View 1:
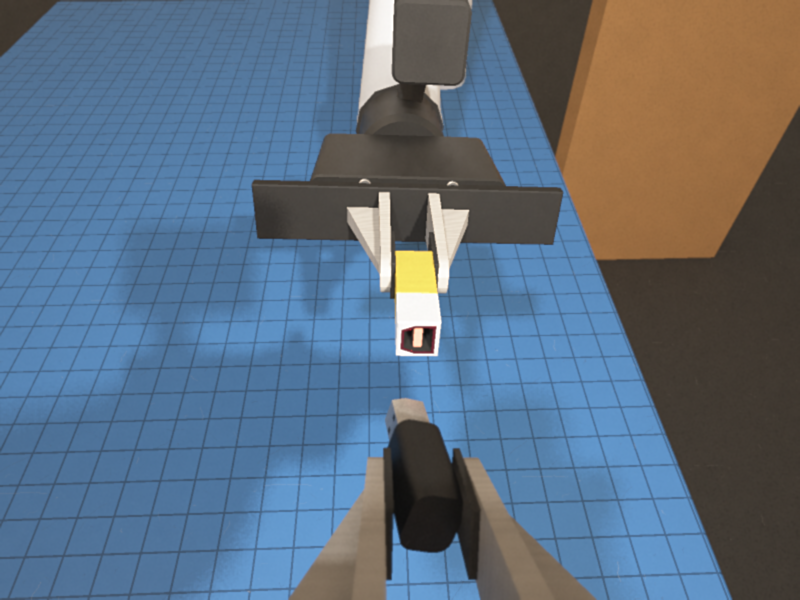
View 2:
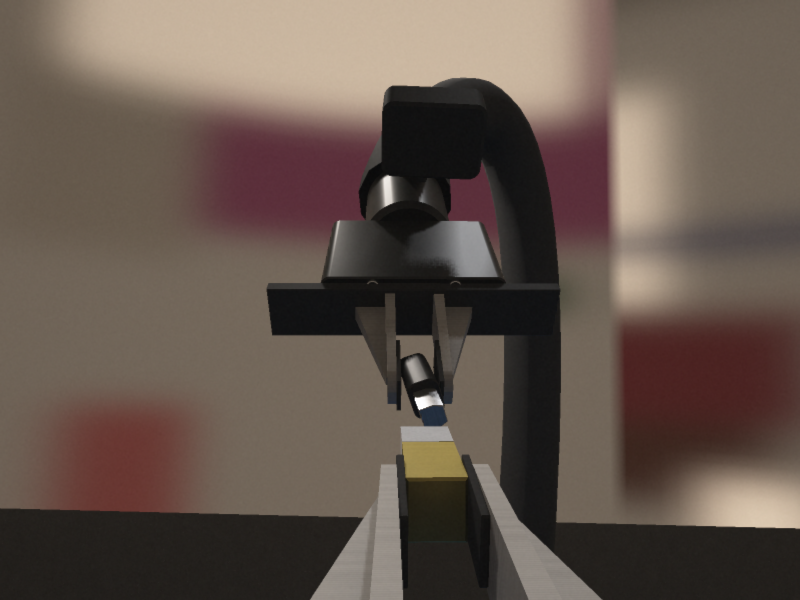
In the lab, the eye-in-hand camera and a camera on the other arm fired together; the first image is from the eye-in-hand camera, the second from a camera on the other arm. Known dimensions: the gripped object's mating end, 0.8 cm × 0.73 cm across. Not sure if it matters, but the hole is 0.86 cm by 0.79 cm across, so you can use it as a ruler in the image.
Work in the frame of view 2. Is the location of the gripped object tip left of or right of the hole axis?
right
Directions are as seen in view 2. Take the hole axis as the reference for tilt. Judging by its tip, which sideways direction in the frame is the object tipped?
Right
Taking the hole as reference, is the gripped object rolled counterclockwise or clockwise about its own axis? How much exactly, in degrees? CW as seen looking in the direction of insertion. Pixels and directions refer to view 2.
17.5 degrees clockwise
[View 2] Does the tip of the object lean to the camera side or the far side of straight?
It leans to the far side, by 15.1°.
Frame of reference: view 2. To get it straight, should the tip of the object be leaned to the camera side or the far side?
Lean it 15.1° to the camera side.
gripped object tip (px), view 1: x=402, y=412
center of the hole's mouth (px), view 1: x=418, y=339
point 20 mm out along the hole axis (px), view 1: x=421, y=393
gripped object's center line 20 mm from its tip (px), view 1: x=418, y=469
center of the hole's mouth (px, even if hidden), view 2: x=423, y=450
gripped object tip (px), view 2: x=434, y=417
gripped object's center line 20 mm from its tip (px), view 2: x=422, y=388
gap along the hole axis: 27.3 mm
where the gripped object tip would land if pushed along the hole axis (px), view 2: x=443, y=444
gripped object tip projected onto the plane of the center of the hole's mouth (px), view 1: x=400, y=335
